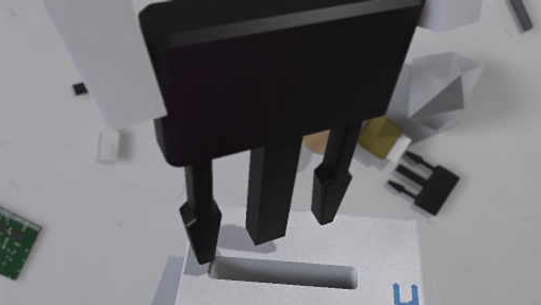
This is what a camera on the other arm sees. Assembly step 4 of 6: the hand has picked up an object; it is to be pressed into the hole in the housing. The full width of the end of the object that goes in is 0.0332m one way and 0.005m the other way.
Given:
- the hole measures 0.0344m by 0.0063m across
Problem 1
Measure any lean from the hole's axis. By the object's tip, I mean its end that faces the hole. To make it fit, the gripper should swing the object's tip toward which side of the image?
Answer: Right
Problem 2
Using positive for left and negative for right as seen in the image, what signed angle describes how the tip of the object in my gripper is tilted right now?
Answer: 3°
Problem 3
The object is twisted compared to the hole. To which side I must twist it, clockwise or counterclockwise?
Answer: Clockwise
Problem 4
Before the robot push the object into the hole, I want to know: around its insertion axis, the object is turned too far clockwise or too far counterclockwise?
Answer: Too far counterclockwise
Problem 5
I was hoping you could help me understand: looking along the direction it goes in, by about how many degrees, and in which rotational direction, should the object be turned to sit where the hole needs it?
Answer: 29° clockwise
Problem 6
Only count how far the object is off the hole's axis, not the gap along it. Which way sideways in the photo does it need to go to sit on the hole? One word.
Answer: right
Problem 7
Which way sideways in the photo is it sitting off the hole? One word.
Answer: left
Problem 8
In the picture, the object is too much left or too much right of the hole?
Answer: Too much left
